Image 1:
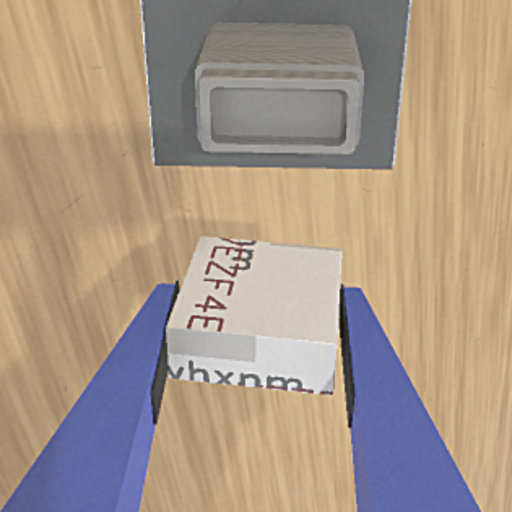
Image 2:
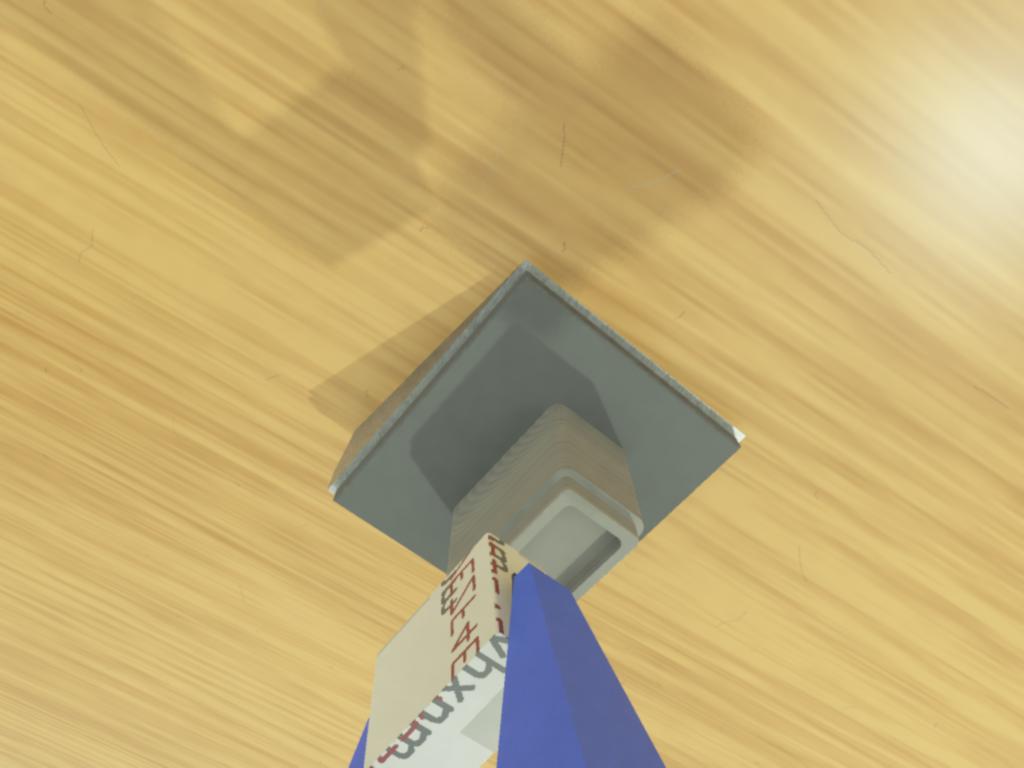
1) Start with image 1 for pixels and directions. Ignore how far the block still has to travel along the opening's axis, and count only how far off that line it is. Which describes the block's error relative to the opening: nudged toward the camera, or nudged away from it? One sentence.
It's nudged away from the camera.

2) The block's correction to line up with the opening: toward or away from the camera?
Toward

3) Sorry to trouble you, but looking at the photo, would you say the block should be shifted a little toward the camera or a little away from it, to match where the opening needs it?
toward

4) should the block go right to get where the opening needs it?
yes

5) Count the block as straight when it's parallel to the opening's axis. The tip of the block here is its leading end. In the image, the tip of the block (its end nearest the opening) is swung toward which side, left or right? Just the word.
right

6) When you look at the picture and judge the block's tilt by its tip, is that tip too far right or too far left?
The tip is too far right.

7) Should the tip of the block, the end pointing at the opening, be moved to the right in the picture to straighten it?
No
